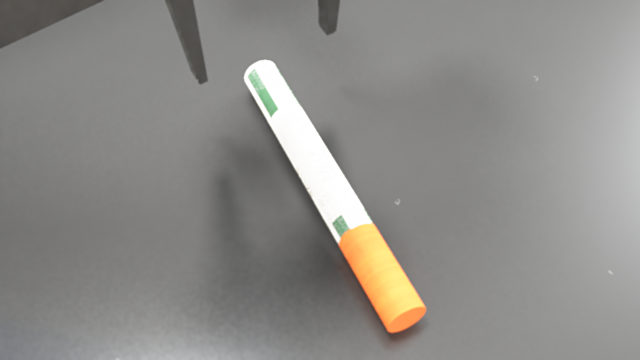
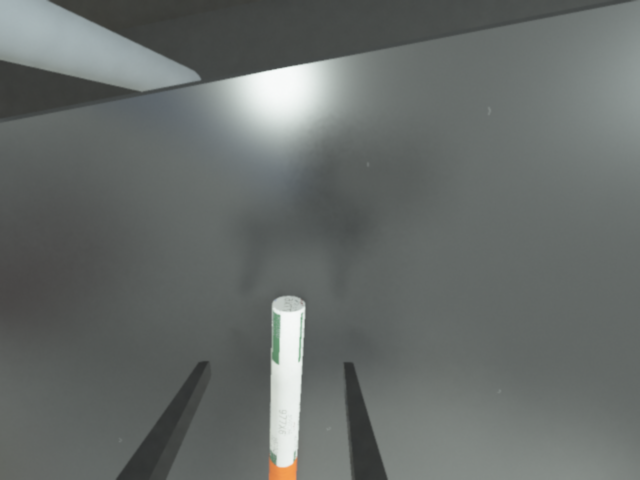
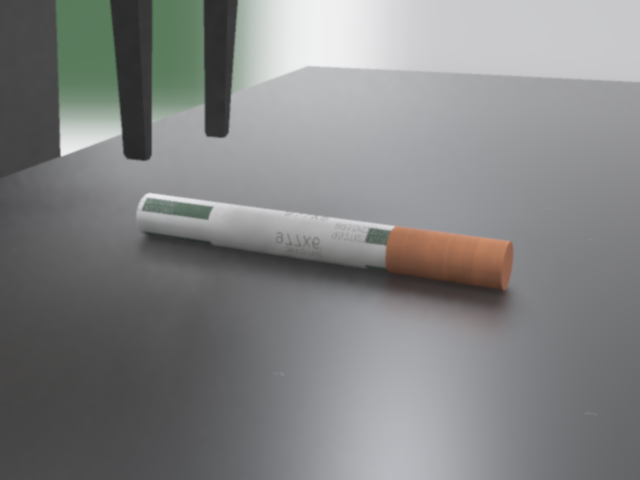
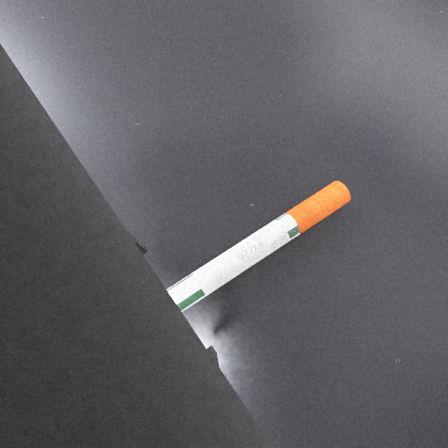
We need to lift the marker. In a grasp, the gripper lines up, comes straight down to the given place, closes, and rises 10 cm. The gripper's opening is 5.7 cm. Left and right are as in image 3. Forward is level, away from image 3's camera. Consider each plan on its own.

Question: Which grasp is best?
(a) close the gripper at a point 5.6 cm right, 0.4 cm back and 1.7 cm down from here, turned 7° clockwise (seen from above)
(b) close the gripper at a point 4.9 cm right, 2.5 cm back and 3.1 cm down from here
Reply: (b)
